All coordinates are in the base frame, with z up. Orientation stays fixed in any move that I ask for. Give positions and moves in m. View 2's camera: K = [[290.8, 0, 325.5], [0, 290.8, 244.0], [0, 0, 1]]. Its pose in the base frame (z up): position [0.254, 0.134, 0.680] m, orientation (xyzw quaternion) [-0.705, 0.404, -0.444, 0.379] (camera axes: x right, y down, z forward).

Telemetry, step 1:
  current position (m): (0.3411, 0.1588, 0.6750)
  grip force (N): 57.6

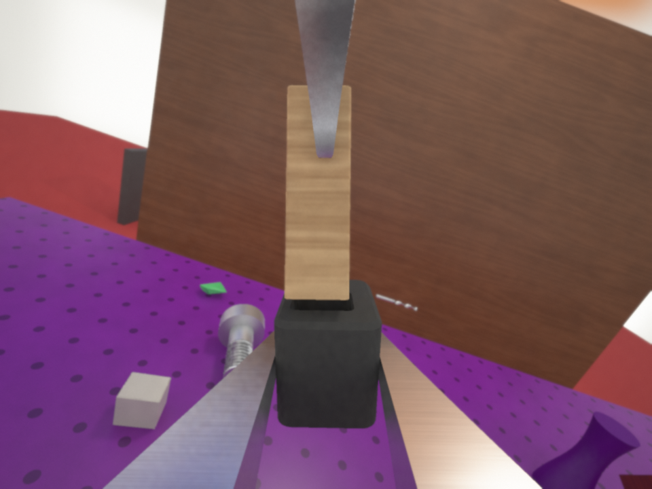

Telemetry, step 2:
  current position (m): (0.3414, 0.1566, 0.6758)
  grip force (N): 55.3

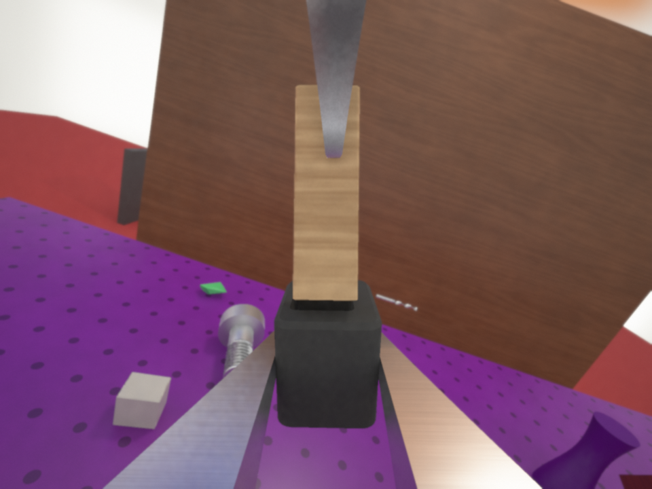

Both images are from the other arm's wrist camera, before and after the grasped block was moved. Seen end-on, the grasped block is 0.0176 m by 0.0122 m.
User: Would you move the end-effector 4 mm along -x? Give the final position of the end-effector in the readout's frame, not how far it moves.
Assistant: (0.3374, 0.1566, 0.6758)
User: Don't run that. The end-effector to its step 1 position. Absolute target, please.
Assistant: (0.3411, 0.1588, 0.6750)
